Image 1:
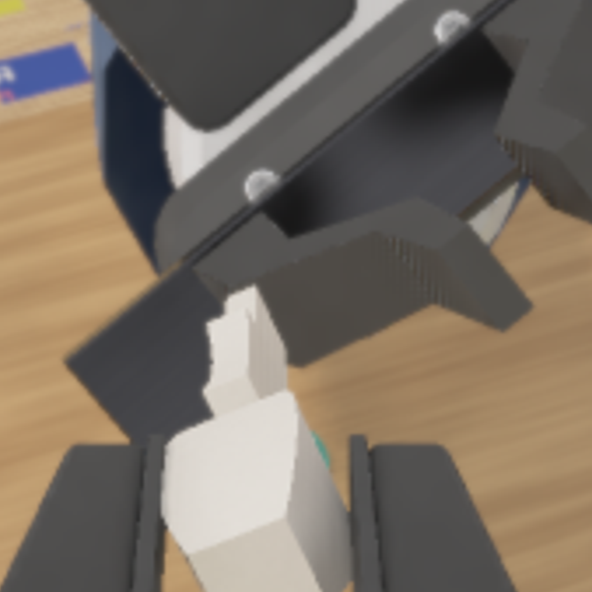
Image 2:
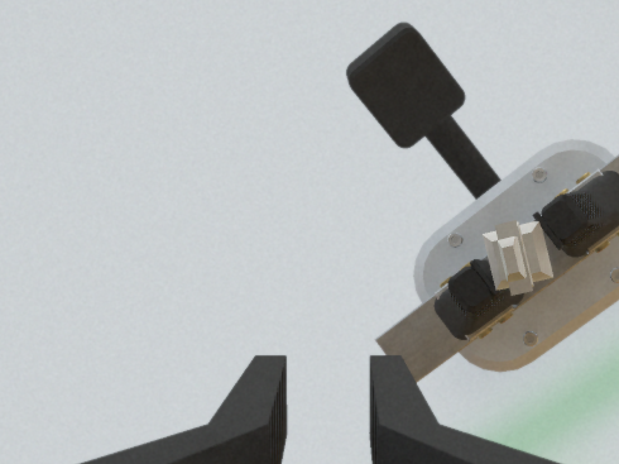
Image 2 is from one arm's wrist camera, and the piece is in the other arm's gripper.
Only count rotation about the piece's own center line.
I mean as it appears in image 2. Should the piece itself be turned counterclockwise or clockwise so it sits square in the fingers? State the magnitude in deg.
23.9° counterclockwise

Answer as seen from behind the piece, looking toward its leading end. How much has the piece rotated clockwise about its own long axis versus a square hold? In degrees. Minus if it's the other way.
-23.9
